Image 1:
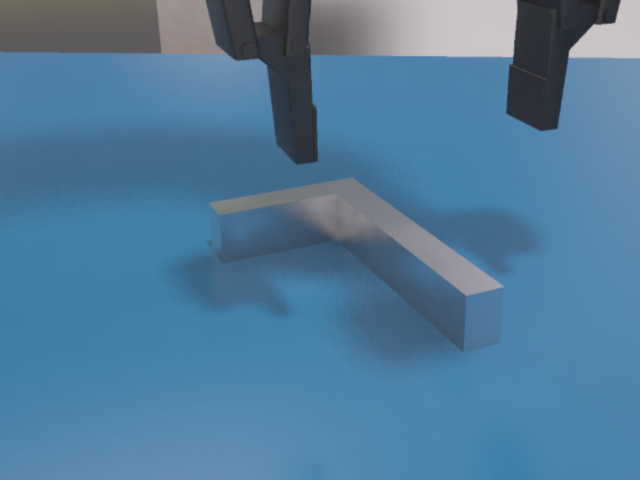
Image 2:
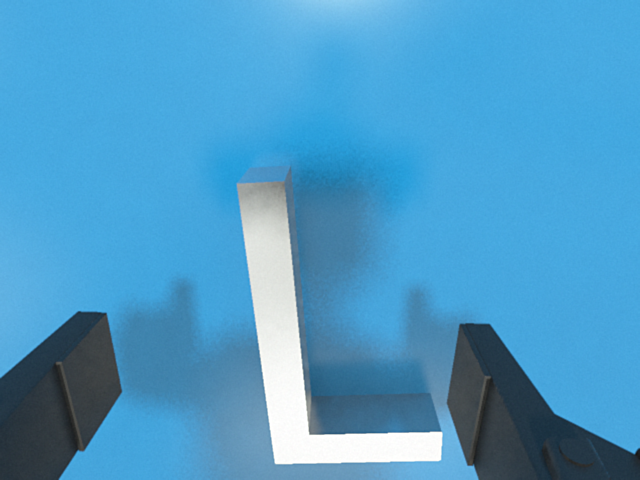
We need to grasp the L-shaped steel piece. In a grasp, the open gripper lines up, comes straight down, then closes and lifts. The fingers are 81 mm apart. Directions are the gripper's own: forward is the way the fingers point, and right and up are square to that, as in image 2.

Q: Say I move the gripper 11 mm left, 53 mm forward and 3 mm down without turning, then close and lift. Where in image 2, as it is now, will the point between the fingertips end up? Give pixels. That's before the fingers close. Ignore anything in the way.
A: (267, 270)

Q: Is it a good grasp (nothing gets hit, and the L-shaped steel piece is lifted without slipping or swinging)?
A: Yes.
